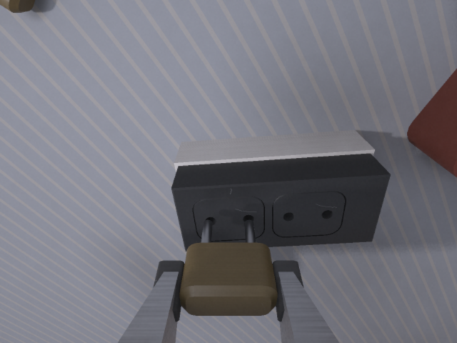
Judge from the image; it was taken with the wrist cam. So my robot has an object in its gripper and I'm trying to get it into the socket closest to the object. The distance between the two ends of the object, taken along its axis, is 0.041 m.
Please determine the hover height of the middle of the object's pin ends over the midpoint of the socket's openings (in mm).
8.2 mm
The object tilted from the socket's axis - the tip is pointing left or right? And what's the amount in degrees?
0°
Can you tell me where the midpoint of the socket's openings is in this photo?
[229, 220]
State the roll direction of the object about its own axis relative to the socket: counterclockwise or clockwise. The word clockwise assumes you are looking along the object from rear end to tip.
clockwise
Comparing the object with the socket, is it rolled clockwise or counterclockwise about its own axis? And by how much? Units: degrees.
clockwise, 4°
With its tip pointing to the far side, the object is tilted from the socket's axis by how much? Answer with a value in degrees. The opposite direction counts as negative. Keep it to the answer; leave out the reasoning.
0
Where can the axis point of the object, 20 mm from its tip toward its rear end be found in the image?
[228, 256]
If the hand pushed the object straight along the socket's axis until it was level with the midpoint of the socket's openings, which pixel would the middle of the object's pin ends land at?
[228, 211]
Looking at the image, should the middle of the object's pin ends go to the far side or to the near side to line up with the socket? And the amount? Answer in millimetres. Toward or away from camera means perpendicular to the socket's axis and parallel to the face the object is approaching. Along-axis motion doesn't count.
far side, 5.7 mm
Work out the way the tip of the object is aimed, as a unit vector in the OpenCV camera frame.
[0.00, -0.52, 0.85]
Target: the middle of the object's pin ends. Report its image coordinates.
[228, 222]
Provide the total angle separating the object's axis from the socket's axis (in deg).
0°
